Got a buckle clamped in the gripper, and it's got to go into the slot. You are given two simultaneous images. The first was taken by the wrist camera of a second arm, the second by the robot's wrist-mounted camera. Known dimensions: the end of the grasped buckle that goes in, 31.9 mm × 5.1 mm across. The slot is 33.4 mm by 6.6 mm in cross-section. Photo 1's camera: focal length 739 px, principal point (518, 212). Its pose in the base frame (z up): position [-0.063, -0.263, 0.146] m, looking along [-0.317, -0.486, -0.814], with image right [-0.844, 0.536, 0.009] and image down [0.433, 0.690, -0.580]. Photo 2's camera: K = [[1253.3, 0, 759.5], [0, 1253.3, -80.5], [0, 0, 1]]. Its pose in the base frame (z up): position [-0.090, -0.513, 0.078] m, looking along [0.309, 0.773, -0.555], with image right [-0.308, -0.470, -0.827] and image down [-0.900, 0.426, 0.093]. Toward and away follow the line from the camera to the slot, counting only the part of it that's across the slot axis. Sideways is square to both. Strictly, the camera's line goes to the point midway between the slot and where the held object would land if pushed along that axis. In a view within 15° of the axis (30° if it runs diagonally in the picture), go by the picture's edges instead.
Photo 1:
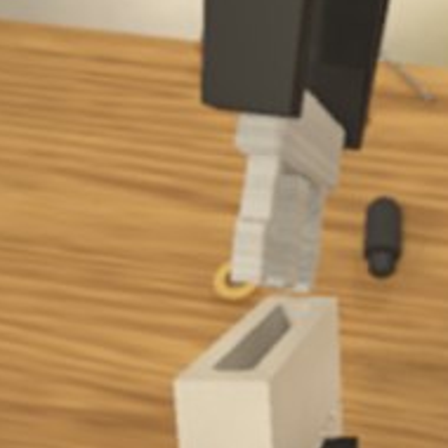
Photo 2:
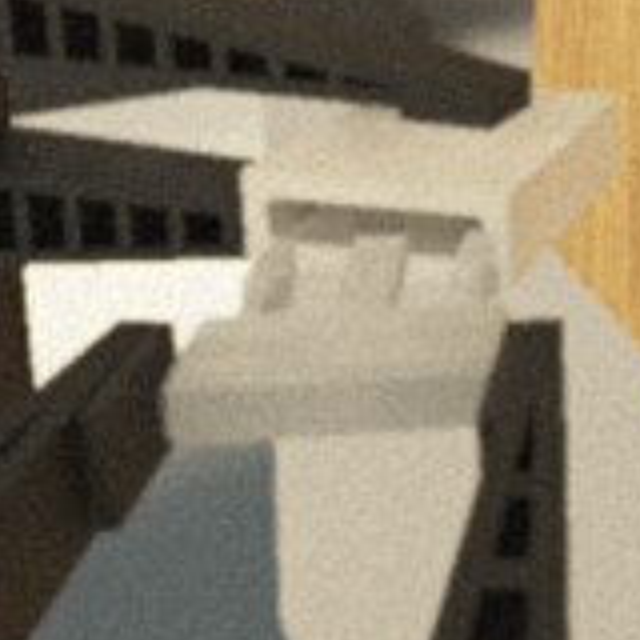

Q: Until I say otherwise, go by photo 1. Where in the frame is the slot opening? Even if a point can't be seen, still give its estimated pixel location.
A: (268, 332)

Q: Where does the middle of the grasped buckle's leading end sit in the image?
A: (275, 287)

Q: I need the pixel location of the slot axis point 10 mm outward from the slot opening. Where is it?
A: (264, 276)

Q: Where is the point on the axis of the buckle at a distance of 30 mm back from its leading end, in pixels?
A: (298, 125)

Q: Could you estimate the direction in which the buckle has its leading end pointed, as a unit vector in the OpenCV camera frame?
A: [-0.09, 0.98, -0.16]

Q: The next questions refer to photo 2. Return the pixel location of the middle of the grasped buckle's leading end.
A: (382, 251)

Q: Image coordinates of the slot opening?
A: (373, 228)

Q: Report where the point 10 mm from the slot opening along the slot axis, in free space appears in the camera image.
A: (335, 258)

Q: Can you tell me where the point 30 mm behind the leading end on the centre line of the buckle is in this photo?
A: (343, 382)

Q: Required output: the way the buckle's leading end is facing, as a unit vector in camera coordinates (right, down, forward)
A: [-0.14, -0.23, 0.96]

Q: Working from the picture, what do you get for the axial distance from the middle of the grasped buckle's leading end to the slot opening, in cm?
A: 0.65 cm

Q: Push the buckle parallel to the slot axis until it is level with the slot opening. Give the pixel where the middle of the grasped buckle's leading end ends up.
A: (406, 232)

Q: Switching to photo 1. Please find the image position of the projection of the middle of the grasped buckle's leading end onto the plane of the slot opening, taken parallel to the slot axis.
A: (277, 322)

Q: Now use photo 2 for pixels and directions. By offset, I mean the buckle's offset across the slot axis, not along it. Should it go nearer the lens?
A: No

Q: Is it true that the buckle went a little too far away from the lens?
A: No

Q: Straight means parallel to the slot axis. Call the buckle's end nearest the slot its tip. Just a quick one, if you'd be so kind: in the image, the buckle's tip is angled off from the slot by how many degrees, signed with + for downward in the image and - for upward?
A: -16.3°

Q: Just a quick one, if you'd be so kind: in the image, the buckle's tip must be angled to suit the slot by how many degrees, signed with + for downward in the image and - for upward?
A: +16.3°

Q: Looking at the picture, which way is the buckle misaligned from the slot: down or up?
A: Down

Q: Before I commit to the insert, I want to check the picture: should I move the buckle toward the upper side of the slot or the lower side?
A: Move it toward the upper side in the picture.

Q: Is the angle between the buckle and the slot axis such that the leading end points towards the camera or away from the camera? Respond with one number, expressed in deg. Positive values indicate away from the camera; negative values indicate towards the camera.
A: 13.4
